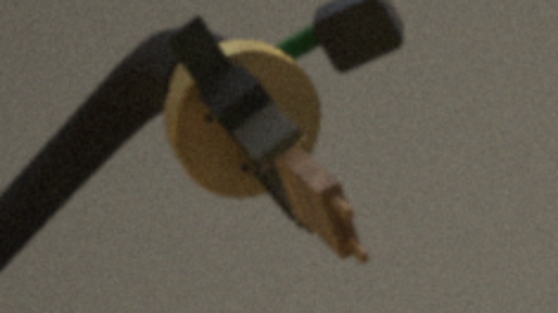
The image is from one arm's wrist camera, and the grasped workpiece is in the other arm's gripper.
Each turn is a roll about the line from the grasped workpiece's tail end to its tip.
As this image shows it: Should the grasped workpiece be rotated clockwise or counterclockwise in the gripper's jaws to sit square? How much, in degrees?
13.8° counterclockwise
